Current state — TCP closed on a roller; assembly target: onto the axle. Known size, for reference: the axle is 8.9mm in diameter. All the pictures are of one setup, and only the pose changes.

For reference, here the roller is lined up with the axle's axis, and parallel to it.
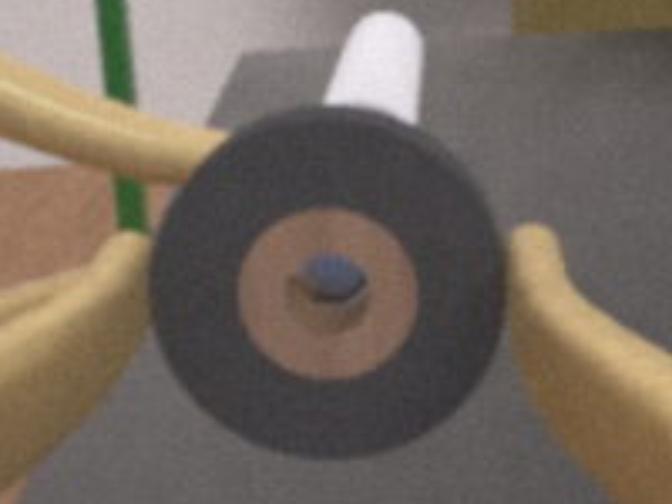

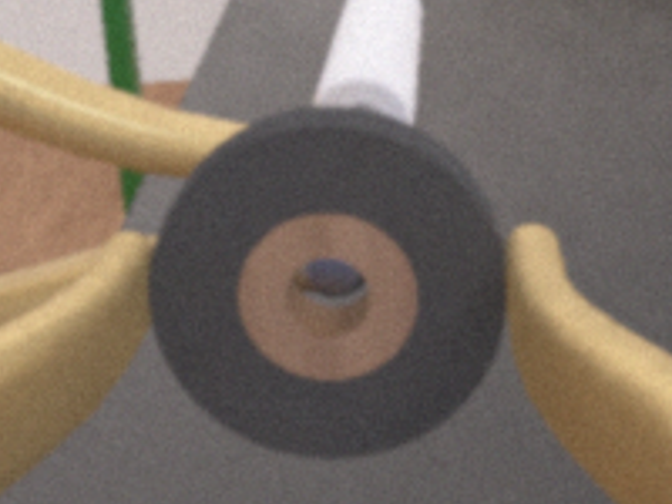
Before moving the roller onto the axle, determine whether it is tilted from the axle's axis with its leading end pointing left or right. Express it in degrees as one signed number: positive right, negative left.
0

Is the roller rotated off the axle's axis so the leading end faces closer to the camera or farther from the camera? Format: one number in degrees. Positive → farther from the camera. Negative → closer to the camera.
0

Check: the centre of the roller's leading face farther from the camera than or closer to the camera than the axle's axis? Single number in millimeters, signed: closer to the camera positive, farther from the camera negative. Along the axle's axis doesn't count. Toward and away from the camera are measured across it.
0

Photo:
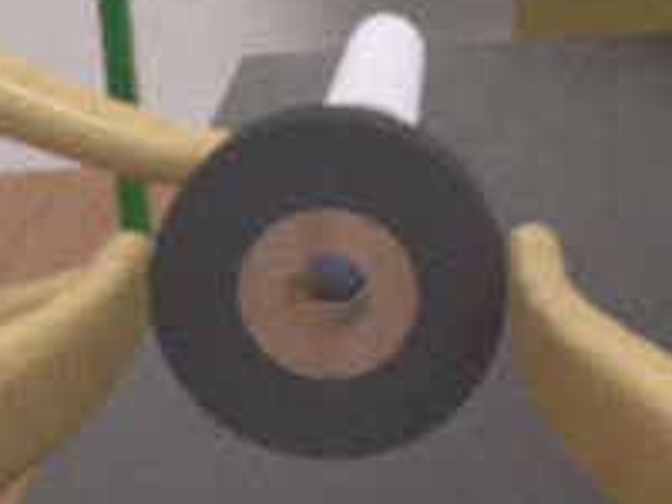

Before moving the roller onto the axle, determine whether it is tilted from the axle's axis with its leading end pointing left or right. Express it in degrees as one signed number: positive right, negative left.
0

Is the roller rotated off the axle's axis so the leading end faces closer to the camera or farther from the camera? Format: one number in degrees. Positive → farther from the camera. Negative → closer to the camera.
0

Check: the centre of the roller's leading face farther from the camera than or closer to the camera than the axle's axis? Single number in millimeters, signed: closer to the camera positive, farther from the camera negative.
0
